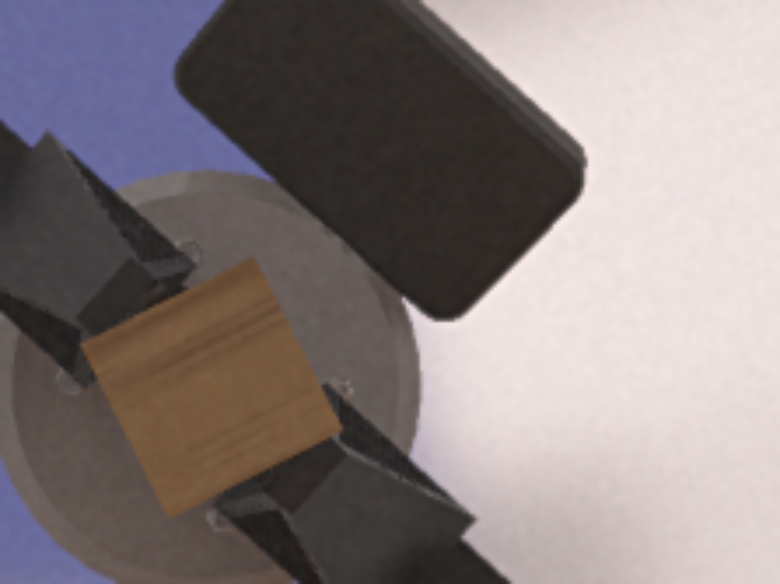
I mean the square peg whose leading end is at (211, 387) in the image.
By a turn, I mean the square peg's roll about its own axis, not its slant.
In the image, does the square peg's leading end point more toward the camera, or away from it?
Toward
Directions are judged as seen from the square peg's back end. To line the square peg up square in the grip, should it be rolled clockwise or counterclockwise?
Clockwise
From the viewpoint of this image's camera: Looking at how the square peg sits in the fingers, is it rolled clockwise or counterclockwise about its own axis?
Clockwise
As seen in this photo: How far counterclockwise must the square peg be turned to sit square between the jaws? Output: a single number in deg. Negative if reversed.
20.7
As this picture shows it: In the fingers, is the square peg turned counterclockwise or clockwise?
Clockwise
